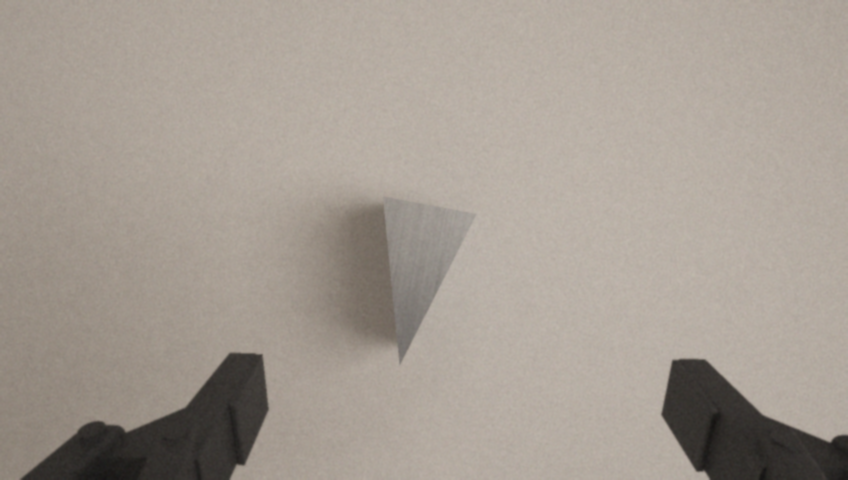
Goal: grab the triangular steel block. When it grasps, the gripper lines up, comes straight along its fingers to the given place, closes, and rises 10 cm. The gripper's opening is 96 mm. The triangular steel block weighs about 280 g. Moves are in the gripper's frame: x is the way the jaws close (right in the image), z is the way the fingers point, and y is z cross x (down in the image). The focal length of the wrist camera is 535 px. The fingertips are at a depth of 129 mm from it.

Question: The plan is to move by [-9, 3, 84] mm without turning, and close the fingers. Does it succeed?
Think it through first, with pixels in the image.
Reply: Open fingertips: [304, 258] and [550, 261]
Their height above the table: 18 mm
Way in: clear.
The fingers overlap it by 21 mm from their tips.
Width at the pads: 26 mm
Once gripped, the pads press on it about 15° from head-on.
Weight: about 280 g
Center of mass: [420, 256]
The pads can hold that.
Answer: Yes

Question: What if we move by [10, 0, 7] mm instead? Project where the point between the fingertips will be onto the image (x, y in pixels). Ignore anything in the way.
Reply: [505, 368]

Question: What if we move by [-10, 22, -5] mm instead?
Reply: [423, 471]

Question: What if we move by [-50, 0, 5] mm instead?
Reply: [265, 369]
